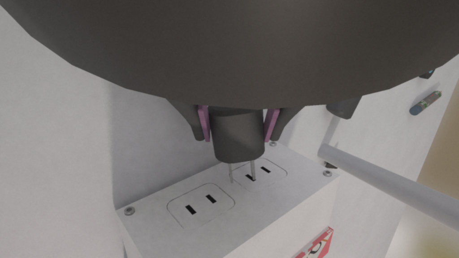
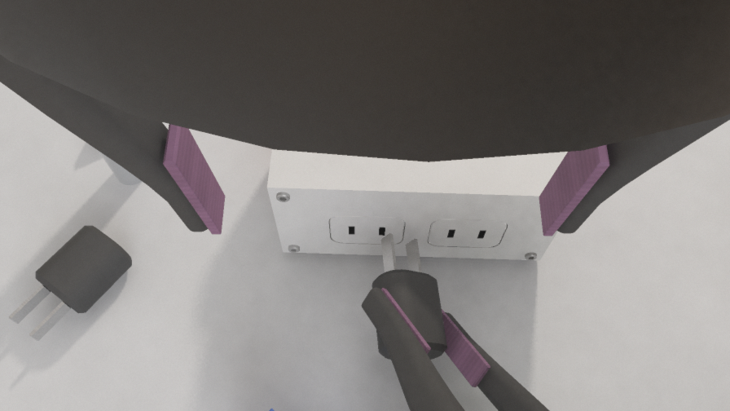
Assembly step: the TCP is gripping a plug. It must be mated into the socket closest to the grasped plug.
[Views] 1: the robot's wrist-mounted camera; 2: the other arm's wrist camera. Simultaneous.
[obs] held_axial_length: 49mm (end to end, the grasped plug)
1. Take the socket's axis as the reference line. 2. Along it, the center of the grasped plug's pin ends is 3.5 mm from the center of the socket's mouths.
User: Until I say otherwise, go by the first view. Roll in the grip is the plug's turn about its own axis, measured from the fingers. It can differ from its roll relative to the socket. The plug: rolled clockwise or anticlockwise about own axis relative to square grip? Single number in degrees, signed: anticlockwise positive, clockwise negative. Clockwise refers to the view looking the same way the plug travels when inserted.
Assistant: 7

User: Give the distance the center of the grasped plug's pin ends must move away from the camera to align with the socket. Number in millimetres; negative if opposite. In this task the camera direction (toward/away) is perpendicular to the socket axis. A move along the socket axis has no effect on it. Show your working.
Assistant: The first view: leading end at [242, 178], socket at [258, 173]
The second view: leading end at [399, 238], socket at [366, 230]
Let g be the gap along the axis, d the offset away from the first view's camera, and s the offset to the right in the first view
s ≈ -9.2 mm
In the first view it looks -3.3 mm out along the axis: 0.8 g + 0.6 d + 0.02 s = -3.3
In the second view it looks 13.5 mm across the axis (right is positive): -0.7 d - 0.72 s = 13.5
Solving: g = 3.5 mm, d = -9.8 mm
=> 9.8

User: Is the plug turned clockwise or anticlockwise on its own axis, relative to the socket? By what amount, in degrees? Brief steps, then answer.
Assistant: Across its leading end, its midline runs from [230, 180] to [254, 176]
Matched to the socket, that would run from [233, 184] to [251, 172]
So it's rolled about 33° clockwise
=> 33° clockwise

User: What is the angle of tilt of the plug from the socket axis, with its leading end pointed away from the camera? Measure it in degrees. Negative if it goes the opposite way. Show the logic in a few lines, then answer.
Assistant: If it were straight, the plug would be seen about 52° from end-on
It's seen about 48° from end-on
Its back end leans 52 - 48 = 4° nearer to the camera, so its leading end points further from the camera
=> 4

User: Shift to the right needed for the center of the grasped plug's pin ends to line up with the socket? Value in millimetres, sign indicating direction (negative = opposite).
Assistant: 9.2

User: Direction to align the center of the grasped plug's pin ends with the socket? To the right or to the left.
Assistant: right

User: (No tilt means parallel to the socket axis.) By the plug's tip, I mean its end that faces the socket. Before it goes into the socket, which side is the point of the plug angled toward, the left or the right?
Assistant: It's angled toward the right.

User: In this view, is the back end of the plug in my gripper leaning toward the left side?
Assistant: Yes
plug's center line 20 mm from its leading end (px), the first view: [239, 150]
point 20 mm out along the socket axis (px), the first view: [259, 145]
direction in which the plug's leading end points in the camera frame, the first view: [0.10, 0.85, 0.52]
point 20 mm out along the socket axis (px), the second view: [365, 275]
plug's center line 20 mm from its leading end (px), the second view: [404, 283]
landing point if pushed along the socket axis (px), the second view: [399, 231]
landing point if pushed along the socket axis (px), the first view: [242, 183]
